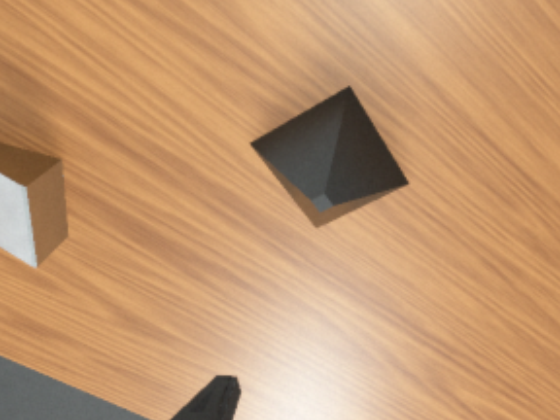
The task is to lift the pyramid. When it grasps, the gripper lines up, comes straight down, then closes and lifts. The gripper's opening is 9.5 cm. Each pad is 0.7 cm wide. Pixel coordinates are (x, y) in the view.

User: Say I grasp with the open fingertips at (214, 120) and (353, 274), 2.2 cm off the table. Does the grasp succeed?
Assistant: No.
